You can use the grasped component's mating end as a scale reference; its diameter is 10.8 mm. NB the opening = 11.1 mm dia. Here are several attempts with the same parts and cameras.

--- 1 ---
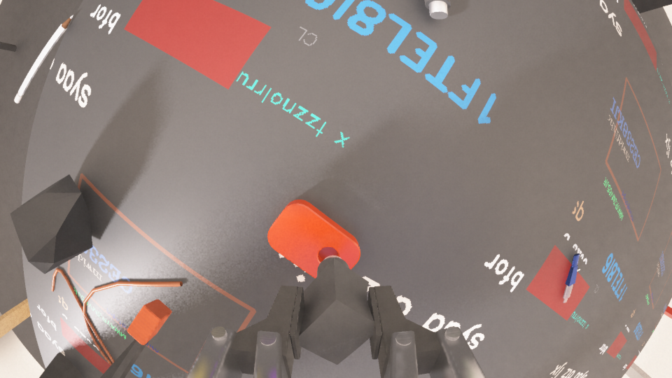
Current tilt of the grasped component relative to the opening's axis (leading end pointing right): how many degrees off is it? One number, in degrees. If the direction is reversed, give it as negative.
0.1
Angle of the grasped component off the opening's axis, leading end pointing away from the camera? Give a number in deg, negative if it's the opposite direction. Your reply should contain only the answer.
-0.4

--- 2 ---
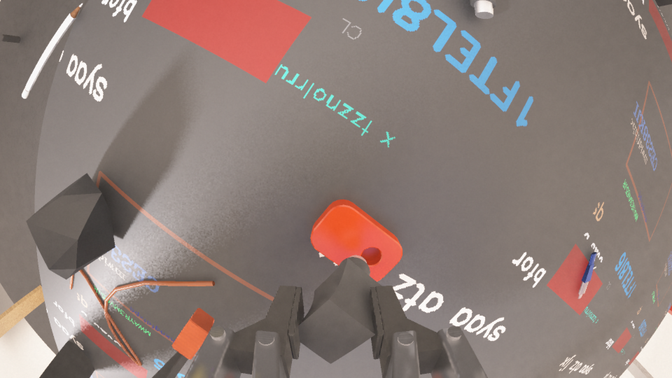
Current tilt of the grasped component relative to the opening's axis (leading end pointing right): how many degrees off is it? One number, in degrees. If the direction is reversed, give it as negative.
12.3
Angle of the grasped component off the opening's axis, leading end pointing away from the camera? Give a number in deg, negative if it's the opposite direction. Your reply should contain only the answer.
6.0

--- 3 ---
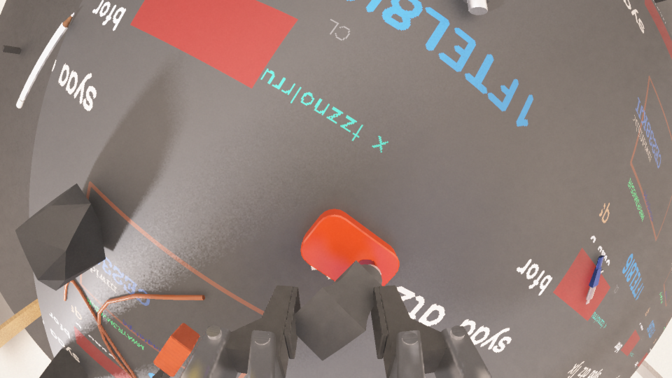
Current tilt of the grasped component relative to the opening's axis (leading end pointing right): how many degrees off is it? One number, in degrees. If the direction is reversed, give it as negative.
21.4
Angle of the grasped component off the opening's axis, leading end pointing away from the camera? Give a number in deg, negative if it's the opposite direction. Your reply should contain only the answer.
14.4
